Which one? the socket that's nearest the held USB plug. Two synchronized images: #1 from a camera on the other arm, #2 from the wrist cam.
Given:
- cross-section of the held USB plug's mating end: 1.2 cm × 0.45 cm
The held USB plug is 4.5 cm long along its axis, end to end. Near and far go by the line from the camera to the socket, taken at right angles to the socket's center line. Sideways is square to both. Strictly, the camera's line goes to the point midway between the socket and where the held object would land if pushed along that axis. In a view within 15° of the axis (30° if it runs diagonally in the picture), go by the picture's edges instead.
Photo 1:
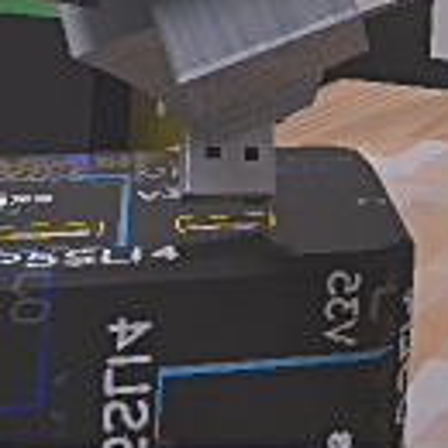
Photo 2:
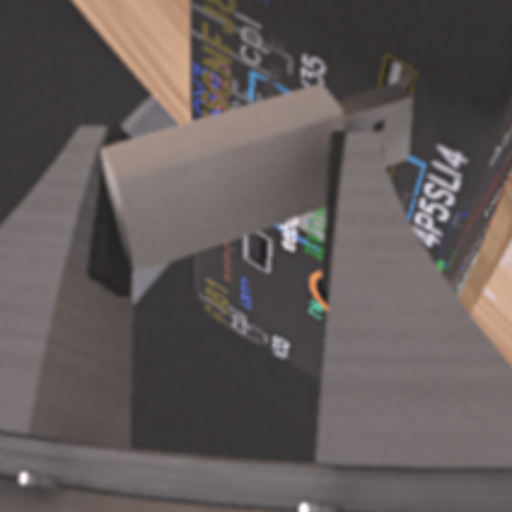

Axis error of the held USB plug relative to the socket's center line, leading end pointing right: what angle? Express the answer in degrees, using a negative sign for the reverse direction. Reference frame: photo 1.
+2

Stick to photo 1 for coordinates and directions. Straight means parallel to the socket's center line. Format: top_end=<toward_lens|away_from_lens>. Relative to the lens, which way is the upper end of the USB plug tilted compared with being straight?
top_end=away_from_lens

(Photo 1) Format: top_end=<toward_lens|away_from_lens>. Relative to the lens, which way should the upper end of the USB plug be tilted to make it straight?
top_end=toward_lens

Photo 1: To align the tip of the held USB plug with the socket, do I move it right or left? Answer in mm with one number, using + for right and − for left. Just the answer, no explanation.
+0.1

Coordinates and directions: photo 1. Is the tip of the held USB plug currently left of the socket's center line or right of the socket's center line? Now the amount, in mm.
0.1 mm left

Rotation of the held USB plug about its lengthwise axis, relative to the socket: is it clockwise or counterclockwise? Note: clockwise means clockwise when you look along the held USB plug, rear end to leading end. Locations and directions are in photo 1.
counterclockwise

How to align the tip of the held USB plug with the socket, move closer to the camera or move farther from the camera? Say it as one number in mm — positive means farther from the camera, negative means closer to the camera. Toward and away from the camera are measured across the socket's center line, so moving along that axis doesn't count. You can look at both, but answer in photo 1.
+4.0

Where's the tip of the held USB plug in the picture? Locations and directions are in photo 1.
(226,199)

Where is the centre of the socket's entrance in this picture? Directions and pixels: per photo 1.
(225,222)

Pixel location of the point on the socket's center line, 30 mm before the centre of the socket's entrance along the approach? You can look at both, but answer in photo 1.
(238,7)

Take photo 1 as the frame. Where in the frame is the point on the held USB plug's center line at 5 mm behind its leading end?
(227,163)

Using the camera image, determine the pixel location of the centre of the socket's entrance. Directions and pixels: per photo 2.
(395,90)

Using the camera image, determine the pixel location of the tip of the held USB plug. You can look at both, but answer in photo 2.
(404,120)

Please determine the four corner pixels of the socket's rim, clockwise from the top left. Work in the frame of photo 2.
(387,55), (415,69), (402,122), (375,108)

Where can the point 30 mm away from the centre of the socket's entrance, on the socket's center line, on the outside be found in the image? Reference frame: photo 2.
(288,224)

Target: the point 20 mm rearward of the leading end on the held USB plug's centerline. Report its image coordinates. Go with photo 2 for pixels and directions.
(282,160)

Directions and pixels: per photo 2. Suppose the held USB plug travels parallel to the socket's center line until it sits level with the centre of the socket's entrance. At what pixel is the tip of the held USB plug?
(417,103)

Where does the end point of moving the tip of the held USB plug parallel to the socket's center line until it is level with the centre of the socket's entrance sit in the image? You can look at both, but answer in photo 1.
(224,231)

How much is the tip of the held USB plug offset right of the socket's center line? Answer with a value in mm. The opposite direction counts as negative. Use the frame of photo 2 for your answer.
+3.9

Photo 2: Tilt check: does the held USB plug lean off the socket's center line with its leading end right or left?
right
